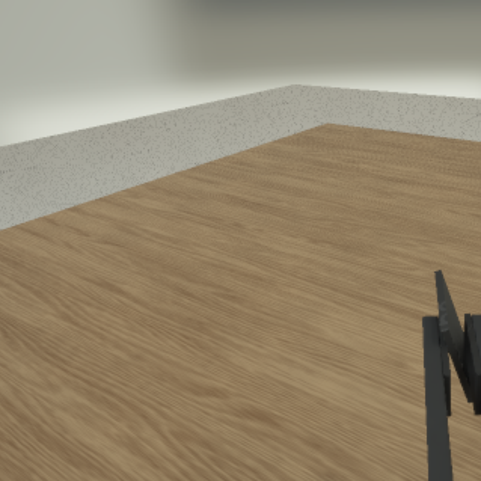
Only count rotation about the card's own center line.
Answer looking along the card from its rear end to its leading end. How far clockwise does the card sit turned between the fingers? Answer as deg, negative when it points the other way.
-17

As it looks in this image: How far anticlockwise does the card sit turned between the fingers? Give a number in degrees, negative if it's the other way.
17

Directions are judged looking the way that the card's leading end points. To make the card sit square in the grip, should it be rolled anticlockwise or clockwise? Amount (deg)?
Clockwise, 17°

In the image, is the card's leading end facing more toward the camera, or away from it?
Away
